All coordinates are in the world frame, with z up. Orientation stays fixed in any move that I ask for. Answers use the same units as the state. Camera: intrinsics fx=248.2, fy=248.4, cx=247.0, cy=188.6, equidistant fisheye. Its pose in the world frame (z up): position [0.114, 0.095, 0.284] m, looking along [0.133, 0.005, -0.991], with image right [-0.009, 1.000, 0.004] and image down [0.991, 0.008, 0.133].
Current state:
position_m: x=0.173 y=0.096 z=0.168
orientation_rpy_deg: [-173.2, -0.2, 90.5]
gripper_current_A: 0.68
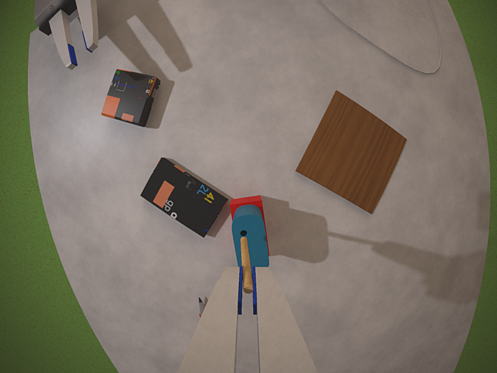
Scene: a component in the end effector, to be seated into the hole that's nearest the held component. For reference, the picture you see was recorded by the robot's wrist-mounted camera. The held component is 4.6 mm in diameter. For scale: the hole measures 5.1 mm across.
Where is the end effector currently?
x=0.173 y=0.096 z=0.168
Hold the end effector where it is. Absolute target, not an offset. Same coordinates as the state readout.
x=0.173 y=0.096 z=0.168
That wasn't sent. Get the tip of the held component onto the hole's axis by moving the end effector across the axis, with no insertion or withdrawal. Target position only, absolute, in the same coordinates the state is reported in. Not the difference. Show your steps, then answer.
Now at x=0.173 y=0.096 z=0.168
Move by x=0.001 y=0.000 z=0.000
x: 0.173 + 0.001 = 0.174
y: 0.096 + 0.000 = 0.096
z: 0.168 + 0.000 = 0.168
Answer: x=0.174 y=0.096 z=0.168
